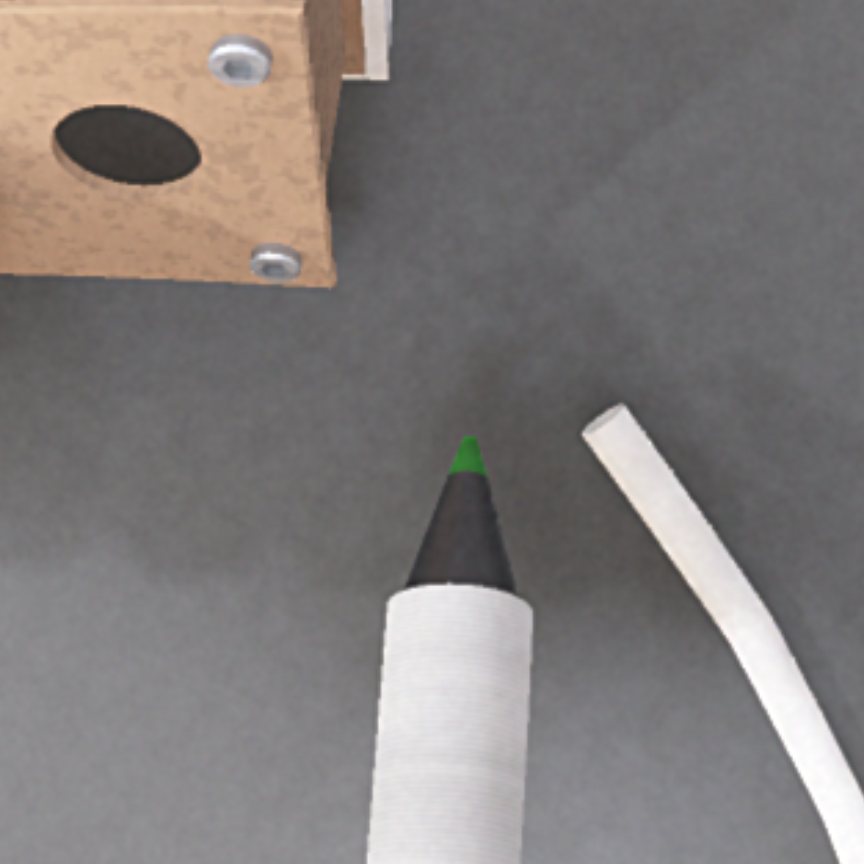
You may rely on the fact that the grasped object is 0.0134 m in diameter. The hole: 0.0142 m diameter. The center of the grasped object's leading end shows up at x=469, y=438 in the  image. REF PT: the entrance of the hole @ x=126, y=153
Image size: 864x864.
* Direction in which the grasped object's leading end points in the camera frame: [0.09, -0.95, 0.30]
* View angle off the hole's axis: 53.6 degrees
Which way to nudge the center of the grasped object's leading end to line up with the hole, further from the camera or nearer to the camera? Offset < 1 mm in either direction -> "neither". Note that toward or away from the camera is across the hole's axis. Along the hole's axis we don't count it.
Nearer
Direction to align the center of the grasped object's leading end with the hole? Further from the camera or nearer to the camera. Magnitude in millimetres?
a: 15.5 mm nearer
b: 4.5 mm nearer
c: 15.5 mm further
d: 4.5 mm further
a
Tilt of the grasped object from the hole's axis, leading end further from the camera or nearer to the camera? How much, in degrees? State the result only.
Nearer, 0.1 degrees
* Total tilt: 1.7 degrees
